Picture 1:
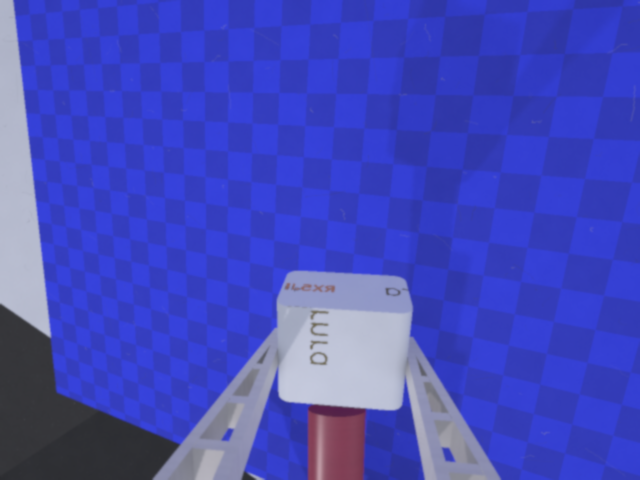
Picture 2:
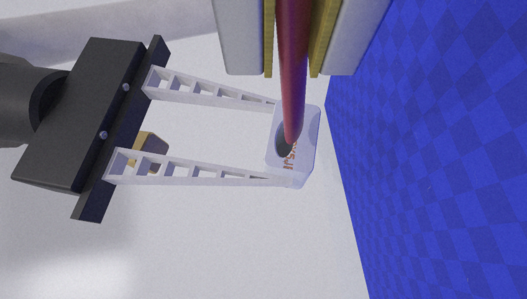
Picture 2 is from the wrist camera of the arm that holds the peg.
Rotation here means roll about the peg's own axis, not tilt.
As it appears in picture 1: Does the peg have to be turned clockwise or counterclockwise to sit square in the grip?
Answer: clockwise
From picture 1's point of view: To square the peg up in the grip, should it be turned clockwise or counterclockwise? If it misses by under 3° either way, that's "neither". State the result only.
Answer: clockwise
